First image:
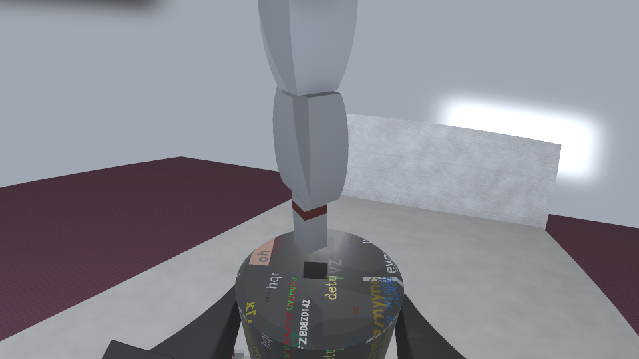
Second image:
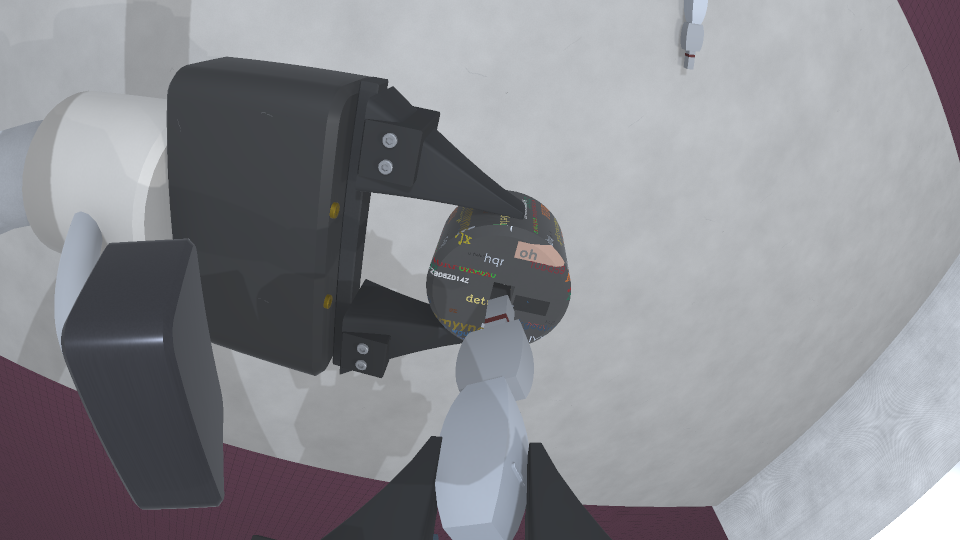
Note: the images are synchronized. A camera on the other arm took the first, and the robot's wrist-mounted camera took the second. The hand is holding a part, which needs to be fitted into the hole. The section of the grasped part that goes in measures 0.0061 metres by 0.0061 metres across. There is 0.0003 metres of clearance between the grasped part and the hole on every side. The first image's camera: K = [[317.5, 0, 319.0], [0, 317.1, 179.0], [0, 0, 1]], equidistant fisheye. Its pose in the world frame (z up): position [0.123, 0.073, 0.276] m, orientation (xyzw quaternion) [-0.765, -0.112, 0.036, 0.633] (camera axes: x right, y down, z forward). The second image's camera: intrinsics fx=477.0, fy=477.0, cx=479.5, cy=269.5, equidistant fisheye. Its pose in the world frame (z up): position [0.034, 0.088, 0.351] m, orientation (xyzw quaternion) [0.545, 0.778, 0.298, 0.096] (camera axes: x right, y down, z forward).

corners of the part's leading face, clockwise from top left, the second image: x=488, y=299, x=507, y=294, x=514, y=311, x=495, y=316
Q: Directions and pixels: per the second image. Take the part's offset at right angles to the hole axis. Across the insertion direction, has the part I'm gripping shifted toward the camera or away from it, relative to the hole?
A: It has shifted toward the camera.
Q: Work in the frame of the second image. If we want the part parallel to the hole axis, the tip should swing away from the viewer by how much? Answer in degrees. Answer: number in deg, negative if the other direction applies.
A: -2
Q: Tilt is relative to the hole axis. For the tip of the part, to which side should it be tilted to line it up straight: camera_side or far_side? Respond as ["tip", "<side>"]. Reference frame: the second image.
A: ["tip", "camera_side"]
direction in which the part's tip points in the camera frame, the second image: [0.09, -0.45, 0.89]
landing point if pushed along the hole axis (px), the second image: x=502, y=289
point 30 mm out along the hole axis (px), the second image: x=497, y=352
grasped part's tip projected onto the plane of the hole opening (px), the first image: x=310, y=270
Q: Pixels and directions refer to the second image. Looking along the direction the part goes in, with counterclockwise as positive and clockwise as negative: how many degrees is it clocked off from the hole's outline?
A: 33°
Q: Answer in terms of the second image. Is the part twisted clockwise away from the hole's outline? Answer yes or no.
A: No
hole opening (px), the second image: x=502, y=293
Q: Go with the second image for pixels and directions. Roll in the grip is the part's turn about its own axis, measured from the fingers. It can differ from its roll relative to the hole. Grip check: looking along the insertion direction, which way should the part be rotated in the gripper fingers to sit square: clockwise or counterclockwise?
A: Clockwise
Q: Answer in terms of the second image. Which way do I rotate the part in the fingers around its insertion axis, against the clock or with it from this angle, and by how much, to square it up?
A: With the clock, 23°
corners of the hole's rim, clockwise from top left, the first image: x=304, y=261, x=327, y=262, x=327, y=279, x=302, y=277
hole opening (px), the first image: x=315, y=270
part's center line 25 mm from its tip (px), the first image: x=308, y=154
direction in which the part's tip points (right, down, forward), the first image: [0.01, 0.89, 0.47]
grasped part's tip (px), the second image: x=501, y=305
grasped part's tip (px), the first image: x=310, y=244
